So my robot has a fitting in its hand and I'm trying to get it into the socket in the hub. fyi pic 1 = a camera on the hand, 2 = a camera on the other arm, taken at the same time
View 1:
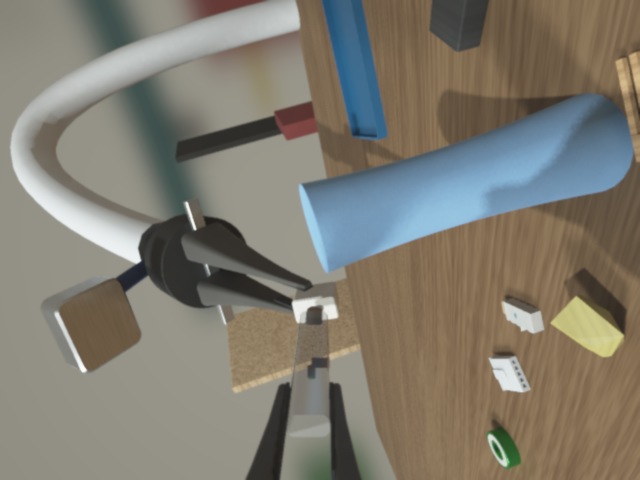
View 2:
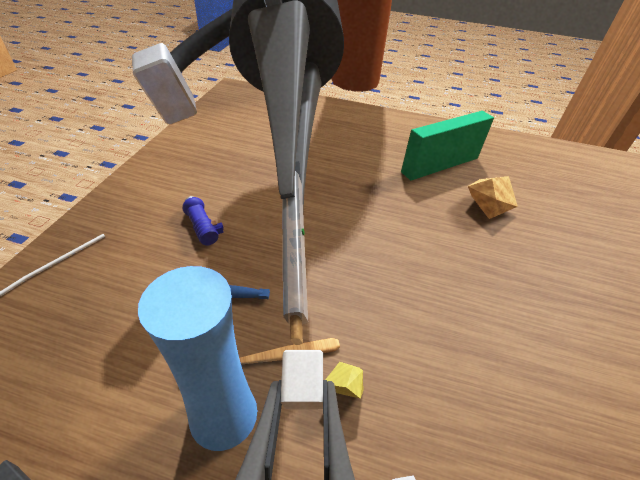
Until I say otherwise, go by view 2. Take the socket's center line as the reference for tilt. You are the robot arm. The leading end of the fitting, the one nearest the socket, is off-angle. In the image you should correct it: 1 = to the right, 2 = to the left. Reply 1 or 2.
2

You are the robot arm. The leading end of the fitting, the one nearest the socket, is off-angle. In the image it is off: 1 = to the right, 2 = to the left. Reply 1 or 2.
1

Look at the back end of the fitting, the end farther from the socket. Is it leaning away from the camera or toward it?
Away

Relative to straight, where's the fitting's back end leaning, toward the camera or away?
It's leaning away from the camera.

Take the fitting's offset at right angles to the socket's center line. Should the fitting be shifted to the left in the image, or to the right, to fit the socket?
It should be shifted to the right.

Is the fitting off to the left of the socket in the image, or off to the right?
It's off to the left.
